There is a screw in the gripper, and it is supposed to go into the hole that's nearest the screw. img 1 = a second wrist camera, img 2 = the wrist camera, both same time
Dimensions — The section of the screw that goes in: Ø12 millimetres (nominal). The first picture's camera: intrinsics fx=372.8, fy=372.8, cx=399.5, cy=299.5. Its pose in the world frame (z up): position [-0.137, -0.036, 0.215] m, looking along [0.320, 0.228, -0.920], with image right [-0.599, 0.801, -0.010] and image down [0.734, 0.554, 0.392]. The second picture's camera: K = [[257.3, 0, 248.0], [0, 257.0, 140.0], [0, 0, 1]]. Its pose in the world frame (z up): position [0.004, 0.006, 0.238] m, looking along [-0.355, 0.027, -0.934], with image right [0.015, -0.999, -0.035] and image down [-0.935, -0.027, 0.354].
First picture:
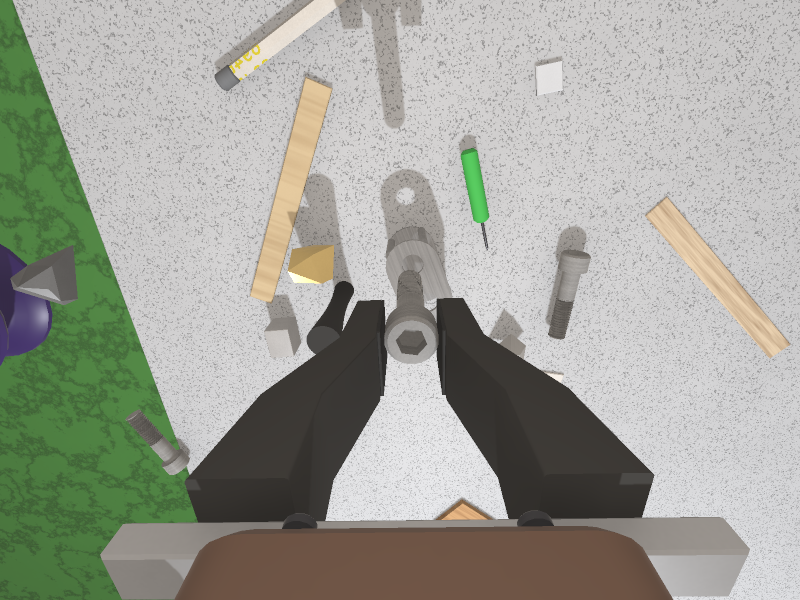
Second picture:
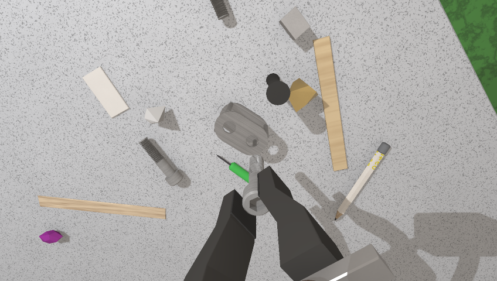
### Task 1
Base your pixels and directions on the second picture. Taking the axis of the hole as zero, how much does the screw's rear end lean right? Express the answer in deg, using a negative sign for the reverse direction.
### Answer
1
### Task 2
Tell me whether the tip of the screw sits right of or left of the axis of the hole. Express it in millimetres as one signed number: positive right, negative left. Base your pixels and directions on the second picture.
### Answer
4.5
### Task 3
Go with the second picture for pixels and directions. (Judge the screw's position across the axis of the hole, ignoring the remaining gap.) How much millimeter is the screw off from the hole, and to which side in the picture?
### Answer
4.5 mm to the right
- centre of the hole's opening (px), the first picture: (412, 265)
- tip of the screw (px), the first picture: (409, 280)
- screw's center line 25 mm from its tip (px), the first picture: (410, 300)
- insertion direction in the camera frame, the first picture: [0.01, -0.39, 0.92]
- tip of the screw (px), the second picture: (256, 160)
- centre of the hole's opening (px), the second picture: (252, 141)
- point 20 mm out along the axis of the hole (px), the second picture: (251, 149)
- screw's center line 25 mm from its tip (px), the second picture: (256, 174)
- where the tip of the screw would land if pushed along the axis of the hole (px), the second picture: (256, 143)
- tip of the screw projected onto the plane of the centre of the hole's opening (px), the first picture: (408, 257)
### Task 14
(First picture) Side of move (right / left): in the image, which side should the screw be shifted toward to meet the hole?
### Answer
Right
